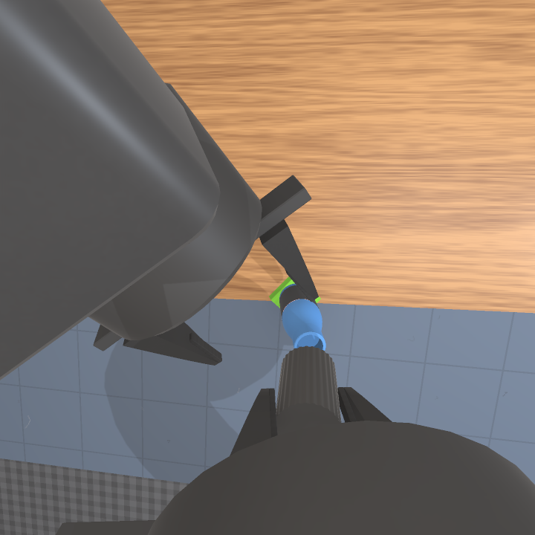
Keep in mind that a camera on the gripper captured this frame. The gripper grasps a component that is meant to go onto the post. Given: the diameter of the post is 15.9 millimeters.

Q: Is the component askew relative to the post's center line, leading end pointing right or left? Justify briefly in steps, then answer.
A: Leading end at (308, 368)
20 mm back along its center line: (307, 404)
If it were straight, that would be at (315, 399)
The difference has a component of 9.1 px left
At about 2.74 px/mm, that's 9.1 / 2.74 = 3.3 mm
Its tail end leans asin(3.3 / 20) = 9° that way, so its leading end points right
So: right
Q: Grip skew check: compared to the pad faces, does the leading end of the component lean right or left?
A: right
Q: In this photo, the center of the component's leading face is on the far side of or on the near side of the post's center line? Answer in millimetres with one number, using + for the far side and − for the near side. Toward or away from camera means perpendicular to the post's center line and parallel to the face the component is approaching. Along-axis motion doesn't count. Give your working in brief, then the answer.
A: Leading end at (308, 368), post at (309, 346)
Gap along the axis ≈ 21.5 mm
Pushed straight on, it lands at (301, 343)
Its miss has a component of 5.3 px to the near side
Scale that way ≈ 1.82 px/mm
Offset = 5.3 / 1.82 = 2.9 mm
So: -2.9
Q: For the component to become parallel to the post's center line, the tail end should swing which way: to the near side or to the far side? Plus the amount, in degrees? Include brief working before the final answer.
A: Leading end at (308, 368)
20 mm back along its center line: (307, 404)
If it were straight, that would be at (315, 399)
The difference has a component of 3.6 px to the far side
At about 2.32 px/mm, that's 3.6 / 2.32 = 1.6 mm
Its tail end leans asin(1.6 / 20) = 5° that way, so its leading end points to the near side
So: near side, 5°
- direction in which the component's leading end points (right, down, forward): [0.11, -0.38, 0.92]
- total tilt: 11°
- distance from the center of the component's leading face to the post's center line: 4.5 mm
